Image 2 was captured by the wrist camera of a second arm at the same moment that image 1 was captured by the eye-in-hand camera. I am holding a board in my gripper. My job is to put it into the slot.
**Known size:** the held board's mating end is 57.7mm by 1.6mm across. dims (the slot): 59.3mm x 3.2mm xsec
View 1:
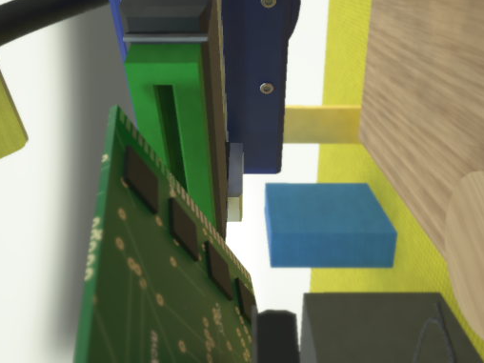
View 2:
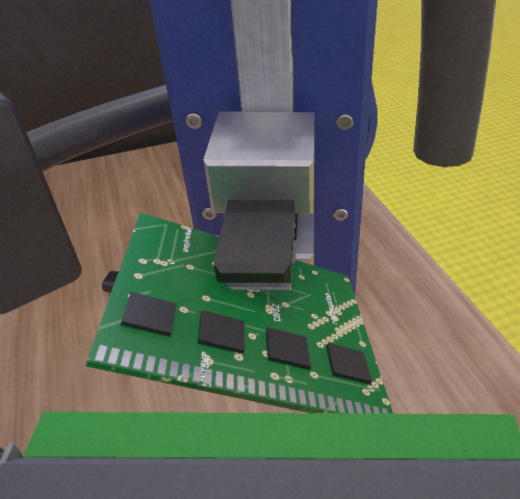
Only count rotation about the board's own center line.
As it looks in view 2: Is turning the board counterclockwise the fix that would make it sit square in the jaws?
Yes

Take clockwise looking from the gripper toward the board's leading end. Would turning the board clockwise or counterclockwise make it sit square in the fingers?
Clockwise

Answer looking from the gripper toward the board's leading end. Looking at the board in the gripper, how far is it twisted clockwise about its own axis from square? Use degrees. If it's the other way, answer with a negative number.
-25
